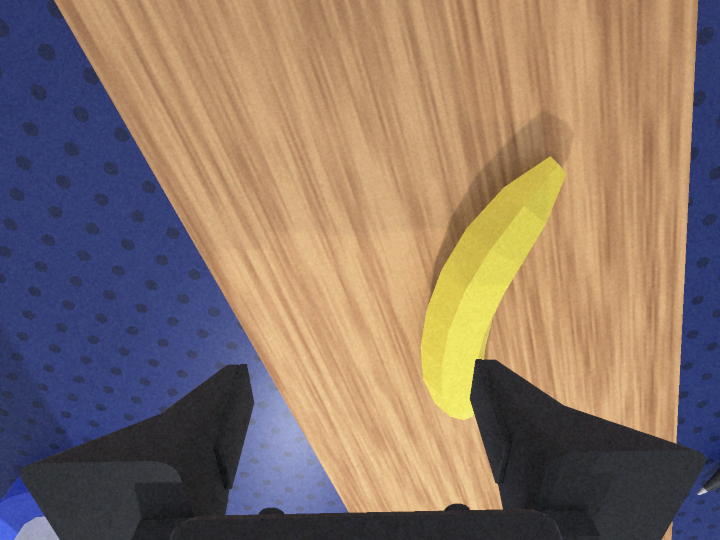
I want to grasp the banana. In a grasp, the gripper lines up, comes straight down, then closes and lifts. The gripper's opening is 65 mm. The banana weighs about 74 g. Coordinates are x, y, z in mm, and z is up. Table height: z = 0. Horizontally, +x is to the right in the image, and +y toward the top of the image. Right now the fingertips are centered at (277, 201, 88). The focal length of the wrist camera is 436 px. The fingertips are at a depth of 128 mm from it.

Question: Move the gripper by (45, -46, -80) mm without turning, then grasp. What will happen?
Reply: It's held firmly, and lifts cleanly.

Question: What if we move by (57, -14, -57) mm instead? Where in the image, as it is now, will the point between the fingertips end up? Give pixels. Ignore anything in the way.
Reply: (494, 308)

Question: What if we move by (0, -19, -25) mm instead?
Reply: (360, 370)

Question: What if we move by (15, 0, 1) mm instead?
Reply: (414, 382)

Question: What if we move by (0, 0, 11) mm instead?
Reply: (362, 411)

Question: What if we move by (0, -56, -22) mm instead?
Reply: (360, 445)

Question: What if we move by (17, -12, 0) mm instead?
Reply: (415, 408)

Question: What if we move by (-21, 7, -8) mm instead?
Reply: (292, 346)
